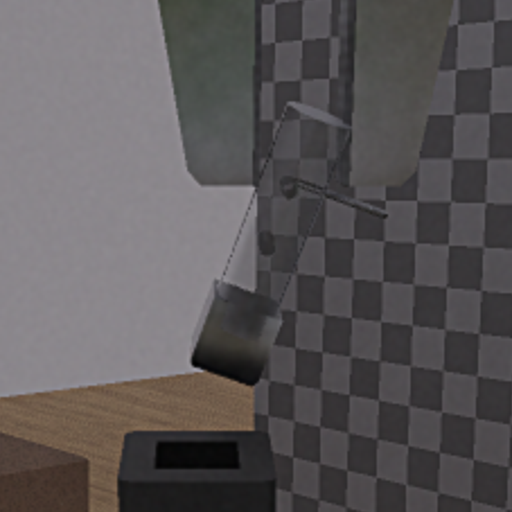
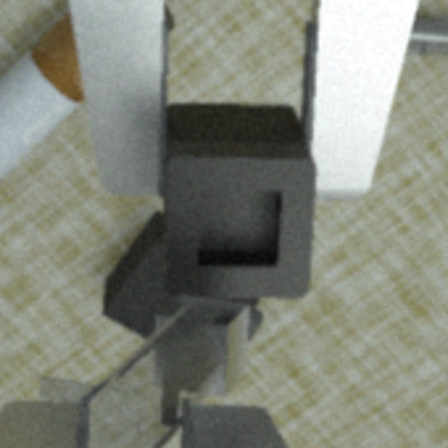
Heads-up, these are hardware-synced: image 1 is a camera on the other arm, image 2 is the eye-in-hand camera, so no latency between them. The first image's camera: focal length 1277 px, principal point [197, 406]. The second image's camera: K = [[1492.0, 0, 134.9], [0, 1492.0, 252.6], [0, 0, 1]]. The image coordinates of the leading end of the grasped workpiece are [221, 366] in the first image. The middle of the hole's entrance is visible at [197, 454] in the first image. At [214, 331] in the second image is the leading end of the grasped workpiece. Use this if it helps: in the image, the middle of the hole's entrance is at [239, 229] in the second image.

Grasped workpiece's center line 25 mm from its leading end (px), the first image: [303, 154]
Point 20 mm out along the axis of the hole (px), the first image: [197, 269]
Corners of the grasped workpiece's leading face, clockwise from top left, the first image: [192, 346], [250, 366], [251, 387], [191, 366]
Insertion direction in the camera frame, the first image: [0.00, 0.96, 0.29]
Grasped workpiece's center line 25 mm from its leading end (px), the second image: [132, 414]
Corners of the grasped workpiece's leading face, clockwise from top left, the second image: [184, 296], [247, 305], [244, 367], [182, 357]
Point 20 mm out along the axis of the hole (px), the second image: [251, 297]
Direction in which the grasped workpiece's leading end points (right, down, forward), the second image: [0.35, -0.26, 0.90]
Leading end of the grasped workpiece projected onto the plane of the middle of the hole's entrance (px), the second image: [211, 306]
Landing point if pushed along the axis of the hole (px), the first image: [221, 428]
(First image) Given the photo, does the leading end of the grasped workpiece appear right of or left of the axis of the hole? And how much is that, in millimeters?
Right, 2.6 mm
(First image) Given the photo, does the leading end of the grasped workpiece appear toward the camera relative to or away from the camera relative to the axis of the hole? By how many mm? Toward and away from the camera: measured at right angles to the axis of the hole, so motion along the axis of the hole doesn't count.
Away, 9.2 mm
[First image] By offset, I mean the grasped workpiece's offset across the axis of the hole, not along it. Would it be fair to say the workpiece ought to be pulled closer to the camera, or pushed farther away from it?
pulled
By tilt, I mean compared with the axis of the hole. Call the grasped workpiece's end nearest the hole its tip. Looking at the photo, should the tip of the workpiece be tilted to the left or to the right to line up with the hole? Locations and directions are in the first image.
To the right.
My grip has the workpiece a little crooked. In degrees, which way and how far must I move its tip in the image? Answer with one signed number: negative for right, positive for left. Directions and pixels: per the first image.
-20°
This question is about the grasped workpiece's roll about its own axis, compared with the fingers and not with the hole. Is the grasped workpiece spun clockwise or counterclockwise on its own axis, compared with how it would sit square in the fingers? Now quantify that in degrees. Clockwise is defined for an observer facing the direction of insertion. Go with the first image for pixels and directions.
Clockwise, 1°
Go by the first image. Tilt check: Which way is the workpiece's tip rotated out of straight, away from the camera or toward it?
The tip is rotated 4° away from the camera.
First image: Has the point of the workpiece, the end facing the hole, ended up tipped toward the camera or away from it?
Away from it
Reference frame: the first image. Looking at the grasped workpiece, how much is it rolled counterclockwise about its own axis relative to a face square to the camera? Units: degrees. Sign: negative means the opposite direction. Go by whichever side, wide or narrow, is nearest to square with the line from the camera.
7
